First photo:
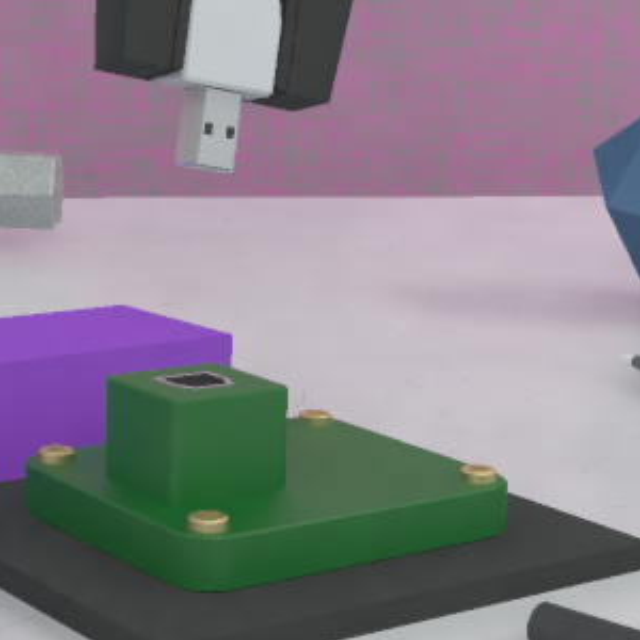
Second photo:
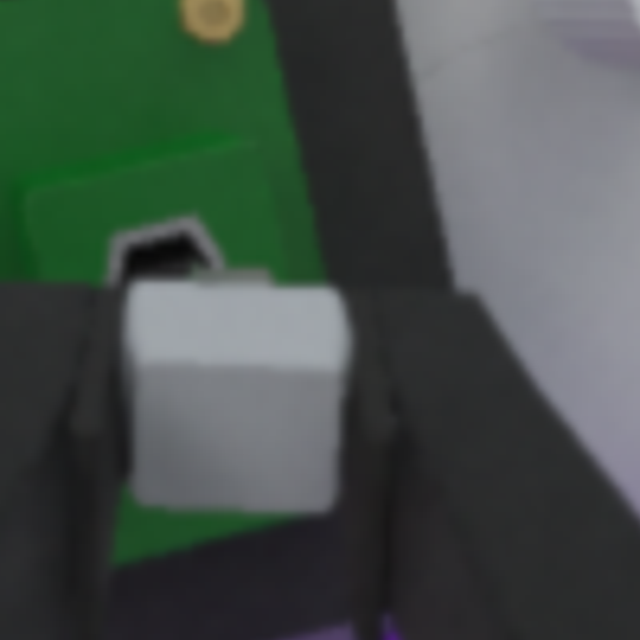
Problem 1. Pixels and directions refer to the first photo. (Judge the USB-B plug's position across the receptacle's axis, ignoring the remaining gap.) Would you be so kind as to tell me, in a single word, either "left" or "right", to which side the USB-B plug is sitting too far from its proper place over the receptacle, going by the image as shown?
right

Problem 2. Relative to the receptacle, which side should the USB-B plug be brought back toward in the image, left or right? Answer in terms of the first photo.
Left

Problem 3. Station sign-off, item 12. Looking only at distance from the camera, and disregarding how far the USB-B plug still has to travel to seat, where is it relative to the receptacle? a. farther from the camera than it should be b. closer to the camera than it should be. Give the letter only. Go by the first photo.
b

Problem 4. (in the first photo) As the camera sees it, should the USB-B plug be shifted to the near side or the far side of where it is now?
the far side

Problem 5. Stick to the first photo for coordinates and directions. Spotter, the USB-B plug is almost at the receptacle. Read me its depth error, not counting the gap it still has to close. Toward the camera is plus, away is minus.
+1.1 mm

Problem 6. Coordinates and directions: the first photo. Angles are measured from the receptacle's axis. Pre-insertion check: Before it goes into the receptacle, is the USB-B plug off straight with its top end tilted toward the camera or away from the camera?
Its top end is tilted 10° away from the camera.

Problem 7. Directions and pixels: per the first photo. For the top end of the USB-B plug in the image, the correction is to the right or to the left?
left

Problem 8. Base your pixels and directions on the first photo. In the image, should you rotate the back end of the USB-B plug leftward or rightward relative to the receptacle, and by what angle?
Leftward, 6°

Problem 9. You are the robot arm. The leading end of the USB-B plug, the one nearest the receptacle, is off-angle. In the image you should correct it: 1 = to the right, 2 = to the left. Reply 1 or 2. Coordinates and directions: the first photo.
1
